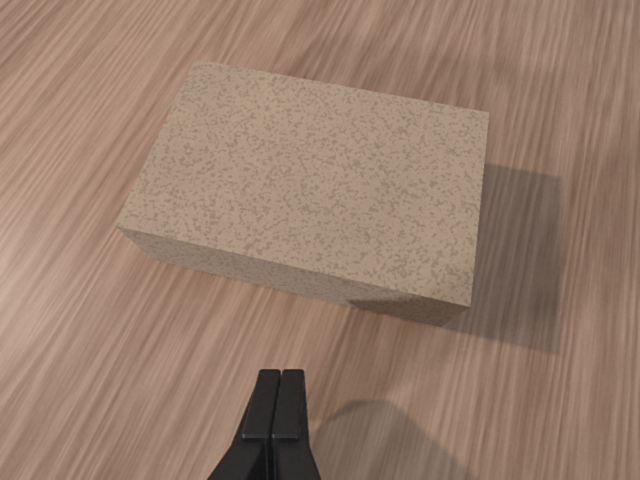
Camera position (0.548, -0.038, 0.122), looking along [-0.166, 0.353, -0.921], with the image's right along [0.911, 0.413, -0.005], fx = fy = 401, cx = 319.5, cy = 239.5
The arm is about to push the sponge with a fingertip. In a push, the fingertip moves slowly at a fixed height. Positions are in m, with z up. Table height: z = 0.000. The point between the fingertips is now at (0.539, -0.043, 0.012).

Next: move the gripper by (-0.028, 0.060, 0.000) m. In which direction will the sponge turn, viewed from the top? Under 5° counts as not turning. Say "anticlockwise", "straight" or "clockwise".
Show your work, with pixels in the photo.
The push goes from (282, 411) to (288, 185).
In the photo, it goes mostly up.
The center of mass is at (314, 189).
The push's line passes left of the center of mass.
Pushing up, left of the center of mass, turns it clockwise.
Answer: clockwise
